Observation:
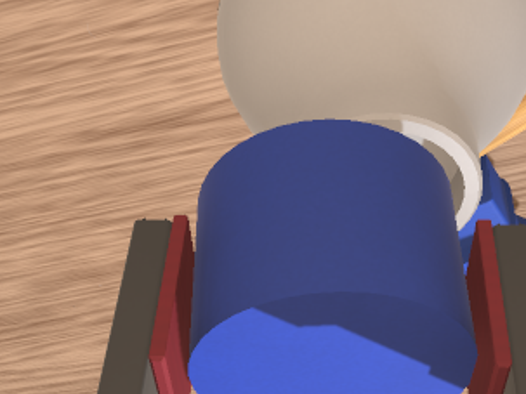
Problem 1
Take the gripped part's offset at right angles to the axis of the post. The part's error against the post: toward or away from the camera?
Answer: Toward
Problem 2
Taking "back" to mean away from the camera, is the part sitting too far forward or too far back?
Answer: too far forward
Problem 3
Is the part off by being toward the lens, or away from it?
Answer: Toward the lens, 8 mm.
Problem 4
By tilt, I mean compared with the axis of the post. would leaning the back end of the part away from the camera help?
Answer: no
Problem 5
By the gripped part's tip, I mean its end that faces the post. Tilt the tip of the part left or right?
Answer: Right
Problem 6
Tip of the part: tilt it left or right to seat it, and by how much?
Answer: Right by 3.1°
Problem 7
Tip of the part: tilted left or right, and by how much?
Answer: Left by 3.1°
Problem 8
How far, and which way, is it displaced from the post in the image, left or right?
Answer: 10 mm left
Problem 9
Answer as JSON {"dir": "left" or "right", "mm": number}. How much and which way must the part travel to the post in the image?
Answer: {"dir": "right", "mm": 10}
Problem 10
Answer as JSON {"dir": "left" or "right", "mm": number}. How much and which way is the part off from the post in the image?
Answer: {"dir": "left", "mm": 10}
